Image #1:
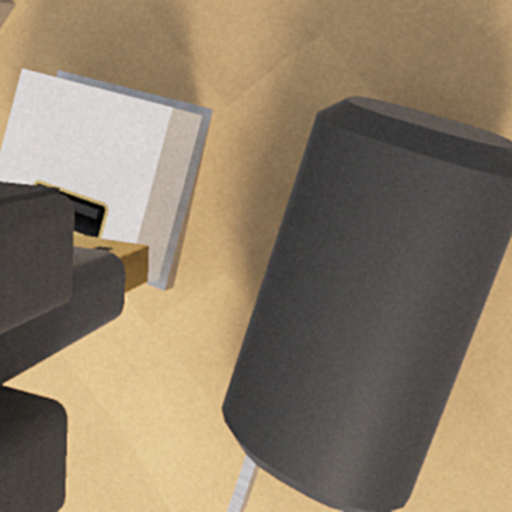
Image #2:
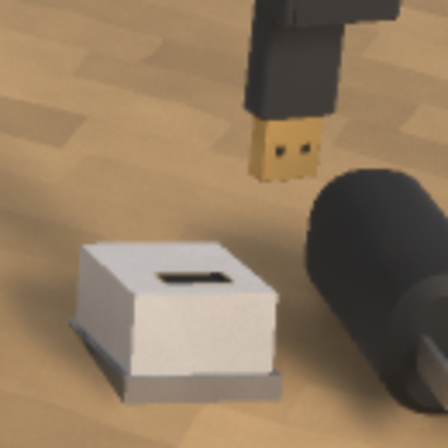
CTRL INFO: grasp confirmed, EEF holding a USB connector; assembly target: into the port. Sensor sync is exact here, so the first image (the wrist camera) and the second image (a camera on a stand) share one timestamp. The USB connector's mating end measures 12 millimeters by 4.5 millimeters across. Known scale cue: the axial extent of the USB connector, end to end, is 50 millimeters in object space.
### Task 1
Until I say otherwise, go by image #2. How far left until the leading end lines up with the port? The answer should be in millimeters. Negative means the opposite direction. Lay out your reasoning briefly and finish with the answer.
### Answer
Leading end at (282, 175), port at (194, 278)
Gap along the axis ≈ 18.7 mm
Pushed straight in, it lands at (275, 277)
Its miss has a component of 81.4 px right
Scale that way ≈ 5.71 px/mm
Offset = 81.4 / 5.71 = 14.3 mm
Answer: 14.3
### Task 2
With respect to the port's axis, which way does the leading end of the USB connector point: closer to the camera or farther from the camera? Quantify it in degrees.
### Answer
Farther, 5 degrees
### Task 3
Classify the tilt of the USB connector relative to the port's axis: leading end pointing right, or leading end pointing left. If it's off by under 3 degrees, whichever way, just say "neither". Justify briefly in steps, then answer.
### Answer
Leading end at (282, 175)
20 mm back along its center line: (293, 68)
If it were straight, that would be at (289, 65)
The difference has a component of 4.7 px right
At about 5.73 px/mm, that's 4.7 / 5.73 = 0.8 mm
Its back end leans asin(0.8 / 20) = 2° that way, so its leading end points left
Answer: neither
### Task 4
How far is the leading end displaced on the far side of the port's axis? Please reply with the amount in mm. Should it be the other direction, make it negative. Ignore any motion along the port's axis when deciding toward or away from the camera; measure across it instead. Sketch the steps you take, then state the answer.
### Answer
Image #2: leading end at (282, 175), port at (194, 278)
Image #1: leading end at (103, 256), port at (66, 210)
Let g be the gap along the axis, d the offset away from image #2's camera, and s the offset to the right in image #2
s ≈ 14.3 mm
In image #2 it looks 19.5 mm out along the axis: 0.95 g + 0.3 d = 19.5
In image #1 it looks -4.2 mm out along the axis: 0.46 g - 0.63 d - 0.63 s = -4.2
Solving: g = 18.6 mm, d = 6.0 mm
Answer: 6.0
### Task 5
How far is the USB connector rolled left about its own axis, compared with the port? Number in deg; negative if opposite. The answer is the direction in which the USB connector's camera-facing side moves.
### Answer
-12
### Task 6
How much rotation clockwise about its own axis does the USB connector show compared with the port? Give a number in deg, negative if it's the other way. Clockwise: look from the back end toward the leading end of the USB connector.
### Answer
-12
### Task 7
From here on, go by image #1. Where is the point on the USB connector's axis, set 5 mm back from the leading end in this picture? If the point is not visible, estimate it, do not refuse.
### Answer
(84, 263)
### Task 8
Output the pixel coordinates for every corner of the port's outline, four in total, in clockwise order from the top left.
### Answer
(36, 181), (106, 206), (97, 240), (27, 213)
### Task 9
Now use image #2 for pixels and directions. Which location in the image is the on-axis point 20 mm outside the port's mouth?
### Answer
(201, 168)
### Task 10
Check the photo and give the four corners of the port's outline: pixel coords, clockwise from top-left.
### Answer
(155, 274), (222, 273), (233, 283), (166, 284)
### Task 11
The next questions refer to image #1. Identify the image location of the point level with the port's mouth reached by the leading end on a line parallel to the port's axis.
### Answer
(156, 246)
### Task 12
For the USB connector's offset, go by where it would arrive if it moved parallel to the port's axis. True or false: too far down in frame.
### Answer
True
